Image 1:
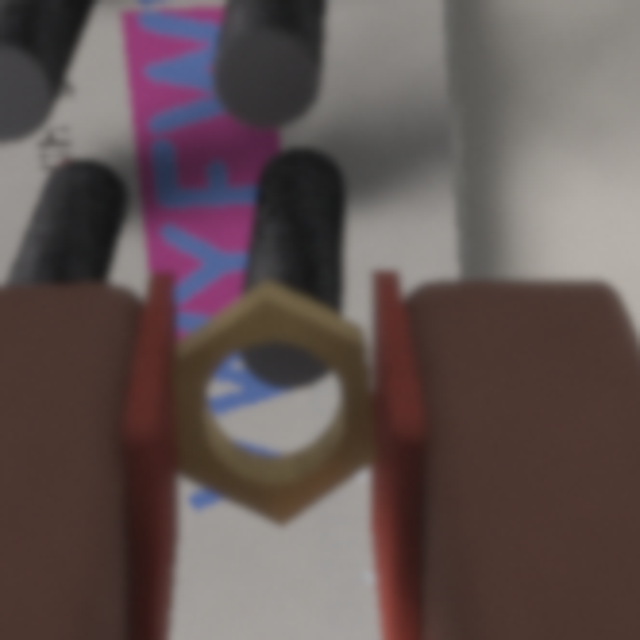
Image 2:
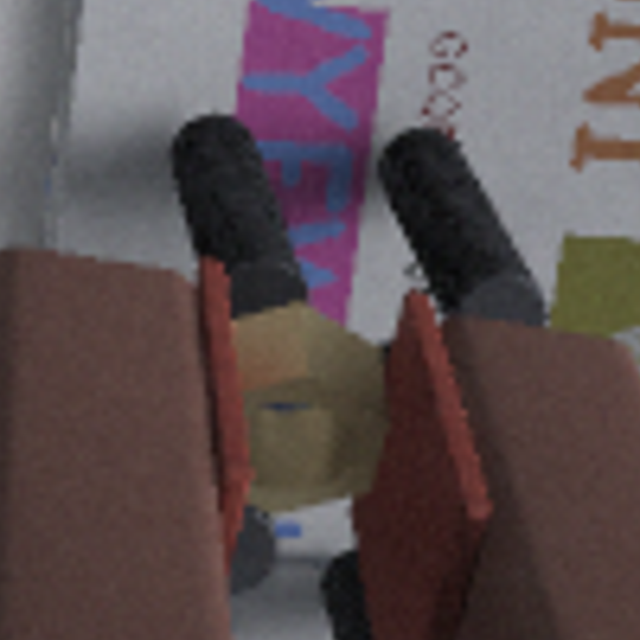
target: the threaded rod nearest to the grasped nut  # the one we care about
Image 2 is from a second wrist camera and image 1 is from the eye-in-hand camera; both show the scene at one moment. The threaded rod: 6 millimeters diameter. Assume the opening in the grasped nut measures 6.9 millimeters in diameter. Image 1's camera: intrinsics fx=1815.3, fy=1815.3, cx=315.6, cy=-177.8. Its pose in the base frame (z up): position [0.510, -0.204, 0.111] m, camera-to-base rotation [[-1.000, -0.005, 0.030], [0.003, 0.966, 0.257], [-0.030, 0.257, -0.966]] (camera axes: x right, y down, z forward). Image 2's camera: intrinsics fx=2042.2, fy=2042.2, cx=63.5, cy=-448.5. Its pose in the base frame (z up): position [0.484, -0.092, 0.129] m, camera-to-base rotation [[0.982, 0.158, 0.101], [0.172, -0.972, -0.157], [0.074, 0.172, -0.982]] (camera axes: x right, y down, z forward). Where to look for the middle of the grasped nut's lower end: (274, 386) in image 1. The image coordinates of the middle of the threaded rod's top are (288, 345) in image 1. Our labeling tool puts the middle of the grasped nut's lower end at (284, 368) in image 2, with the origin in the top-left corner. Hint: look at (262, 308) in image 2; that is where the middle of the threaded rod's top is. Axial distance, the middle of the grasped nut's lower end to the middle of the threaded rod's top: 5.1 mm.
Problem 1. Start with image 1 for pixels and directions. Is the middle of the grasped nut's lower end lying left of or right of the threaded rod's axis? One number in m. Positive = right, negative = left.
-0.001
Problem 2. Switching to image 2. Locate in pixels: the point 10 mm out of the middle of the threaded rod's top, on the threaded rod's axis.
(294, 409)
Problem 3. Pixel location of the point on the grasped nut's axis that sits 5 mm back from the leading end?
(289, 445)
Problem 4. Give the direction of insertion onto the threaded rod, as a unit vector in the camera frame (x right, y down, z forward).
[-0.07, -0.17, 0.98]
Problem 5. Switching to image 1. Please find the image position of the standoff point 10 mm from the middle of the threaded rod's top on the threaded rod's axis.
(279, 454)
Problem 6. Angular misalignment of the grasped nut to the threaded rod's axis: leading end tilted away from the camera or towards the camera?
Away
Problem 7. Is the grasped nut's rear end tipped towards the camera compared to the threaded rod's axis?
Yes
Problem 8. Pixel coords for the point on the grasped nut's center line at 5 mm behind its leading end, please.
(274, 411)
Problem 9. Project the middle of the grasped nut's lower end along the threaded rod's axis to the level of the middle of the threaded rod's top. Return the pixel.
(279, 335)
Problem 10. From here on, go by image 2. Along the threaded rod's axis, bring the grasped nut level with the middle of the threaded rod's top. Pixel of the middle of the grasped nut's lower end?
(268, 319)
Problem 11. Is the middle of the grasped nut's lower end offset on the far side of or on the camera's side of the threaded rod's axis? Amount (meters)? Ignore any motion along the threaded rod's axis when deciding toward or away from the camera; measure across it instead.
0.001 m to the far side
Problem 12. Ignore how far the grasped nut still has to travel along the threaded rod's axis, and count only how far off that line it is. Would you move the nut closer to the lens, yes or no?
Yes
